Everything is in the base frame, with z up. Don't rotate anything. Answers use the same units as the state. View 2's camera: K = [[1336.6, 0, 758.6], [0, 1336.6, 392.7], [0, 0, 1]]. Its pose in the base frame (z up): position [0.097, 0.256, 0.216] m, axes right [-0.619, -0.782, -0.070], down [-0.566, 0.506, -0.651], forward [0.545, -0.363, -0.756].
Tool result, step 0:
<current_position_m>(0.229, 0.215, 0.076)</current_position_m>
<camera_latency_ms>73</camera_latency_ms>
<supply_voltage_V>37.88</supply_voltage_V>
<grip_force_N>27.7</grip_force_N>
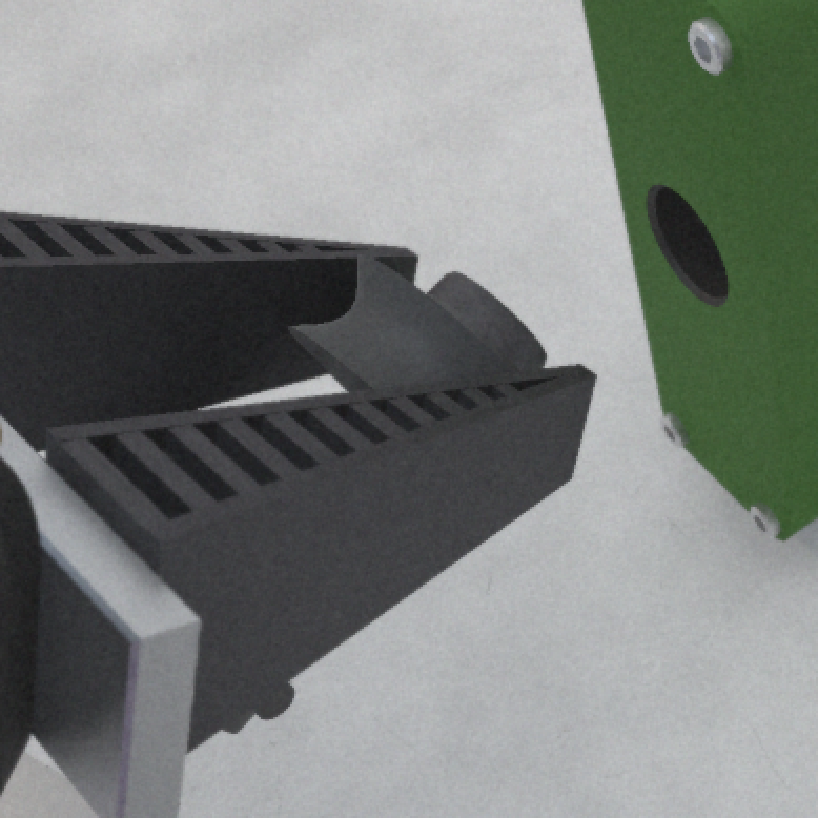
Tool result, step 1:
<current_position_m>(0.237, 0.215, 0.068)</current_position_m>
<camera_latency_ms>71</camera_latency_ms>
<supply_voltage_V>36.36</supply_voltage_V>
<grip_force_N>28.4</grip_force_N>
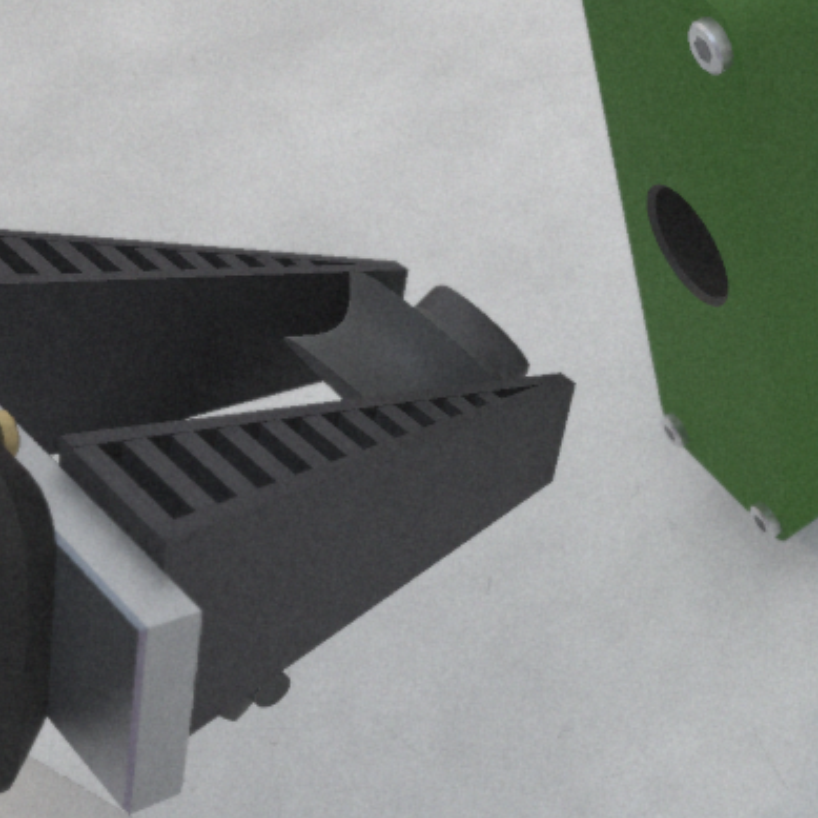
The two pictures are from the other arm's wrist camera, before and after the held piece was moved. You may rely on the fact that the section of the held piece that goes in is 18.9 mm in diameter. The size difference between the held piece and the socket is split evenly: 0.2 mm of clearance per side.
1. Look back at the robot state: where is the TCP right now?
(0.237, 0.215, 0.068)
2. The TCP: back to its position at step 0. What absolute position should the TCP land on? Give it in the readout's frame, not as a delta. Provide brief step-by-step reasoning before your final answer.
Now at (0.237, 0.215, 0.068)
Move by (-0.008, 0.000, 0.008)
x: 0.237 - 0.008 = 0.229
y: 0.215 + 0.000 = 0.215
z: 0.068 + 0.008 = 0.076
Final answer: (0.229, 0.215, 0.076)
